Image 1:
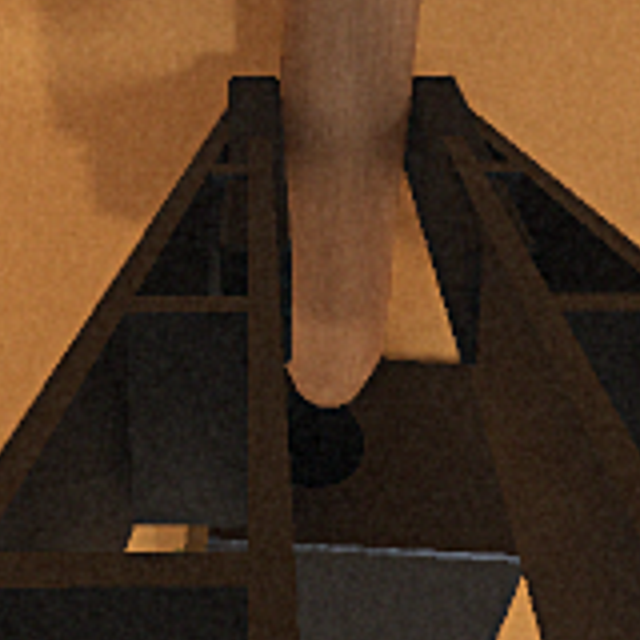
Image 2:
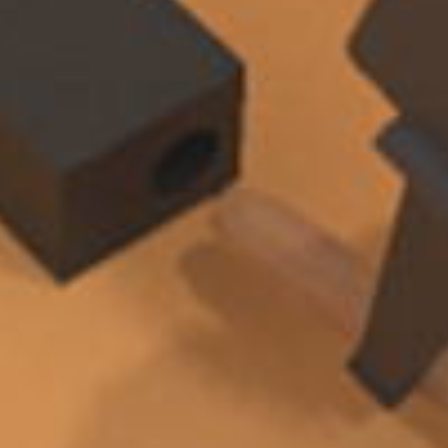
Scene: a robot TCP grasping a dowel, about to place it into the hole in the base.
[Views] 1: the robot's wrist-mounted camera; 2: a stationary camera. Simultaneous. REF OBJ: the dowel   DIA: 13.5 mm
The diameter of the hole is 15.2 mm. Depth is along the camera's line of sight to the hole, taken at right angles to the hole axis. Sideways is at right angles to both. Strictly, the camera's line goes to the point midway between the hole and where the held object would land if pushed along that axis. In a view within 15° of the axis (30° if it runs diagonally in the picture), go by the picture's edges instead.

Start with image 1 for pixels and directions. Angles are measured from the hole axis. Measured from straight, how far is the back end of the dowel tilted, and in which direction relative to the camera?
6°, toward the camera
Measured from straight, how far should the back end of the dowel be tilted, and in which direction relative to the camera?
6°, away from the camera
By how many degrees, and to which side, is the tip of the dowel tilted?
5° to the right
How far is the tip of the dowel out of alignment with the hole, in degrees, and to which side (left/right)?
5 degrees, right
